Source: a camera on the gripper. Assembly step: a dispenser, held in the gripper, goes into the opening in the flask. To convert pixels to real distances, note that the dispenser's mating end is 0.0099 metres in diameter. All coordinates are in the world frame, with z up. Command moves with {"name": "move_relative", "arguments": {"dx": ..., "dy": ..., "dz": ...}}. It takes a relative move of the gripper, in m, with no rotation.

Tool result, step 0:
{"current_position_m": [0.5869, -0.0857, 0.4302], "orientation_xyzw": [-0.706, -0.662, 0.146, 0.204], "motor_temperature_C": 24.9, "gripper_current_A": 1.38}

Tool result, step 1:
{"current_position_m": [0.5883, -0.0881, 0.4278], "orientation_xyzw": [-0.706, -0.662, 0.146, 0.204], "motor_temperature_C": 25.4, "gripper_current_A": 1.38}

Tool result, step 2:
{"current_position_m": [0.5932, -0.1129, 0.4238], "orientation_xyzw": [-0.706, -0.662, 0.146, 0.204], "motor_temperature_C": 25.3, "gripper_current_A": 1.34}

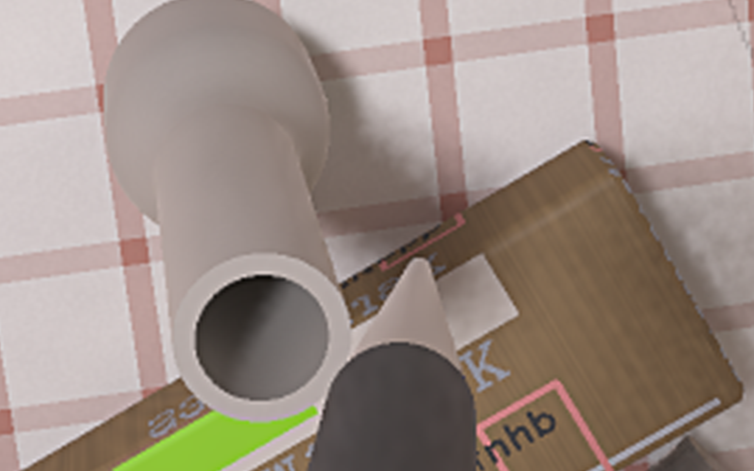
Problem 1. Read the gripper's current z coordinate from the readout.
0.4238
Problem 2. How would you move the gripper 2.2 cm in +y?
{"name": "move_relative", "arguments": {"dx": 0.0000, "dy": 0.0220, "dz": 0.0000}}
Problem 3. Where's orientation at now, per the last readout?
[-0.706, -0.662, 0.146, 0.204]
